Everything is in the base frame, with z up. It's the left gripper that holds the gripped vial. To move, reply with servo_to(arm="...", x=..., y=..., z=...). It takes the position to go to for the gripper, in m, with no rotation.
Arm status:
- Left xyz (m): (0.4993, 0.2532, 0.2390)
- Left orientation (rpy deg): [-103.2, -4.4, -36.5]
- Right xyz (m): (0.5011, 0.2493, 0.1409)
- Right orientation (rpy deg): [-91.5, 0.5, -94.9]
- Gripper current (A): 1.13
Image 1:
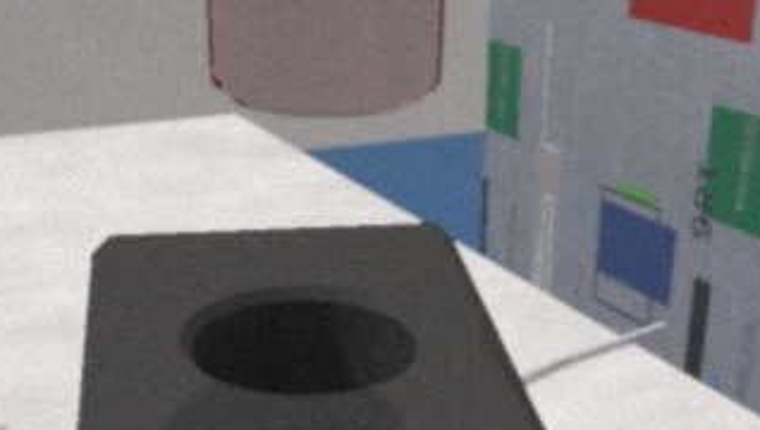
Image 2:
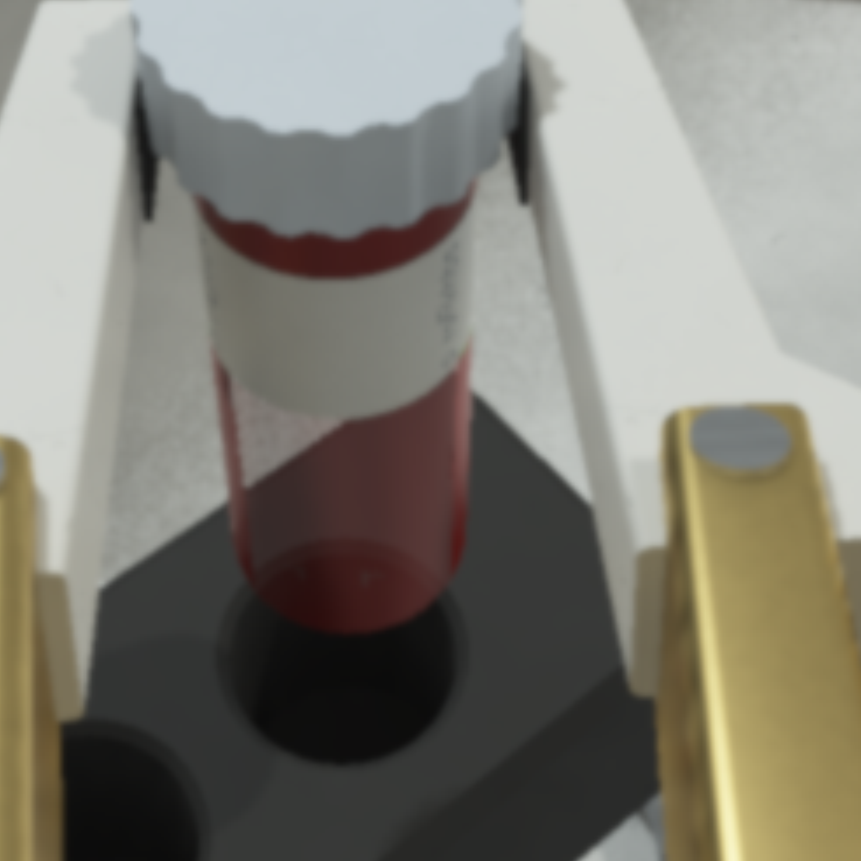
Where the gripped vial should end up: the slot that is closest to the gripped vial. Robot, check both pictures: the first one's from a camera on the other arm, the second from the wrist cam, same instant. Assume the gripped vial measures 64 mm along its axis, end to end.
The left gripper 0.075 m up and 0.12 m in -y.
servo_to(arm="left", x=0.4993, y=0.1332, z=0.3140)
